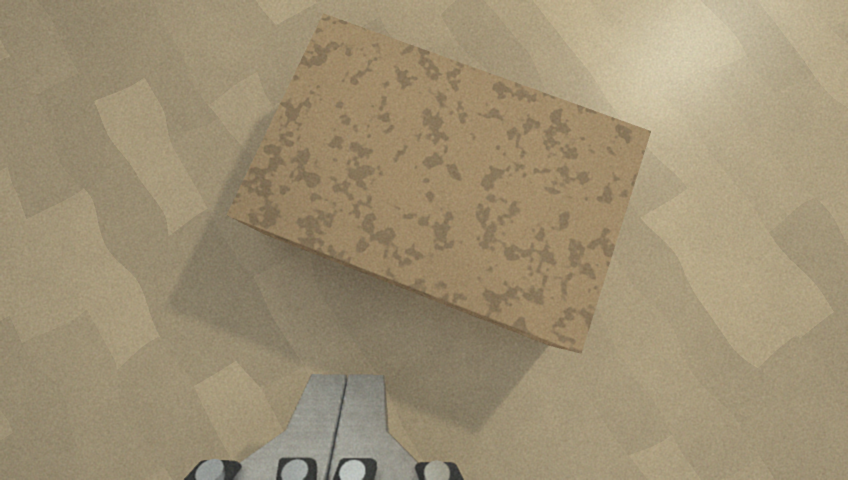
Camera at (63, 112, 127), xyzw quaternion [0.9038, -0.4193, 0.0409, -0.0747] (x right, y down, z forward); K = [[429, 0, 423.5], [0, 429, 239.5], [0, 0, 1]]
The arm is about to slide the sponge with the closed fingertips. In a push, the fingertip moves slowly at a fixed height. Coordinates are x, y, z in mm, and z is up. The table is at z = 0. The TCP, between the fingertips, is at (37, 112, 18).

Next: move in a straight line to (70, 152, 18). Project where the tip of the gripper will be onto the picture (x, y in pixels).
(320, 193)

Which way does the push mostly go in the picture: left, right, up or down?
up

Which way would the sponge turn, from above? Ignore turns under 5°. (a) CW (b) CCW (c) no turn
a

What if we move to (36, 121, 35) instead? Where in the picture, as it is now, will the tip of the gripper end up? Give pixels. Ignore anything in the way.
(301, 387)

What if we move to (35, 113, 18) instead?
(339, 402)

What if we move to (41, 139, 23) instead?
(271, 311)
